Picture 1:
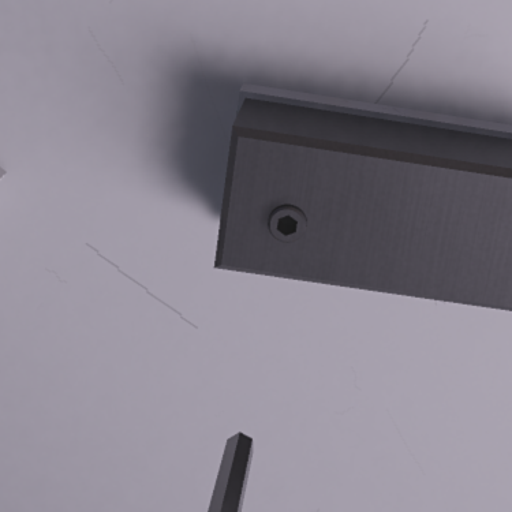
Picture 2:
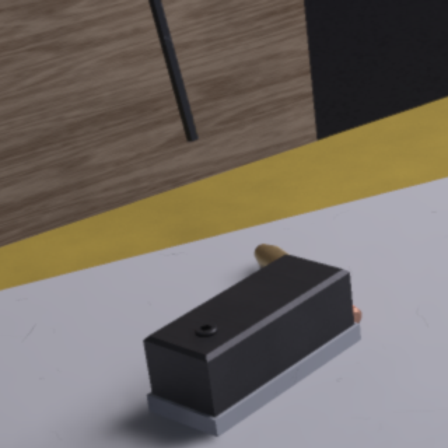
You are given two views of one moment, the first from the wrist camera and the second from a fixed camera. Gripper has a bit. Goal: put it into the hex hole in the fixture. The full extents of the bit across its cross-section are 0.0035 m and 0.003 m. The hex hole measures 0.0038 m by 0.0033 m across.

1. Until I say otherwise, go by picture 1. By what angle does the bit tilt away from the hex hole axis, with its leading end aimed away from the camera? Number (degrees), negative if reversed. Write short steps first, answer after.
Leading end at (240, 445)
10 mm back along its center line: (232, 479)
If it were straight, that would be at (229, 495)
The difference has a component of 15.6 px toward the camera
At about 7.96 px/mm, that's 15.6 / 7.96 = 2.0 mm
Its back end leans asin(2.0 / 10) = 12° that way, so its leading end points away from the camera
Final answer: 12
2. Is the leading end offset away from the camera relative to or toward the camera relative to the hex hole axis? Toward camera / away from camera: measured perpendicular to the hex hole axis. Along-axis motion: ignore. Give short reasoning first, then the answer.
Picture 1: leading end at (240, 445), hex hole at (287, 225)
Picture 2: leading end at (193, 140), hex hole at (205, 327)
Let g be the gap along the axis, d the offset away from picture 1's camera, and s the offset to the right in picture 1
s ≈ 0.4 mm
In picture 1 it looks 26.4 mm out along the axis: 0.37 g + 0.93 d = 26.4
In picture 2 it looks 49.4 mm out along the axis: 0.89 g - 0.36 d + 0.29 s = 49.4
Solving: g = 57.6 mm, d = 5.5 mm
Final answer: away
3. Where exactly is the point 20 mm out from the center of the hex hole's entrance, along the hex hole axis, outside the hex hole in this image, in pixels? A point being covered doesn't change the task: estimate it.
(275, 274)
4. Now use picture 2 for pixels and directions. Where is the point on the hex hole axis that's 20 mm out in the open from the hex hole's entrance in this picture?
(196, 264)
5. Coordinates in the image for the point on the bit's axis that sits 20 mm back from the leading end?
(172, 66)
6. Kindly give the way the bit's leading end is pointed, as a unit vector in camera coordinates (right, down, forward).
[0.26, 0.90, 0.35]
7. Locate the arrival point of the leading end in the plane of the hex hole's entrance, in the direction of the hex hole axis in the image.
(219, 332)
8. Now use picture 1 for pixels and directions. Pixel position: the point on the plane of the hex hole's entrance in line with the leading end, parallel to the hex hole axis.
(282, 256)
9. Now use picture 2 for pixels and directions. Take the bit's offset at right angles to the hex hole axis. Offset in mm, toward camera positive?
4.0 mm
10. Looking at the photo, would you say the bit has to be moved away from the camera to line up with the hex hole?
Yes
